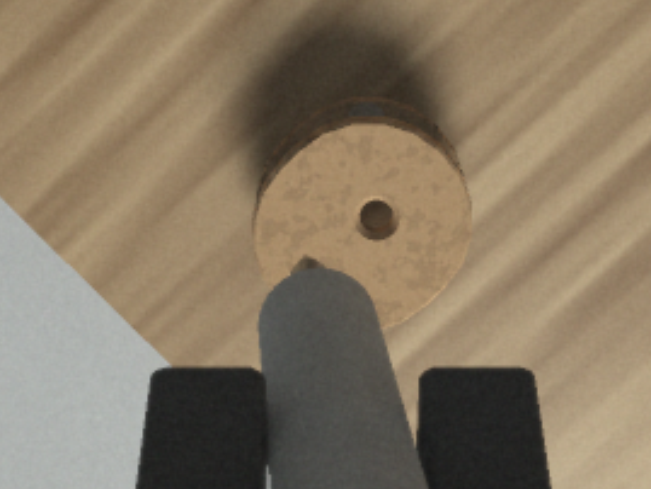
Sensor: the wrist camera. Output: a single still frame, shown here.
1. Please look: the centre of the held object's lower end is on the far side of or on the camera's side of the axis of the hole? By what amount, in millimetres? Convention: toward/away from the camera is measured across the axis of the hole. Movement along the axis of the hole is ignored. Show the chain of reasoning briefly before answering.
Tip at (305, 257), hole at (376, 218)
Gap along the axis ≈ 37.6 mm
Pushed straight in, it lands at (312, 145)
Its miss has a component of 73.7 px towards the camera
Scale that way ≈ 8.07 px/mm
Offset = 73.7 / 8.07 = 9.1 mm
So: Camera's side, 9.1 mm
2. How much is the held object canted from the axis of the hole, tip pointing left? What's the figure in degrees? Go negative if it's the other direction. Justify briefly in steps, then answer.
Tip at (305, 257)
30 mm back along its center line: (333, 408)
If it were straight, that would be at (295, 407)
The difference has a component of 37.3 px right
At about 14.07 px/mm, that's 37.3 / 14.07 = 2.7 mm
Its rear end leans asin(2.7 / 30) = 5° that way, so its tip points left
So: 5
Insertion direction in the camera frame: [0.02, -0.15, 0.99]
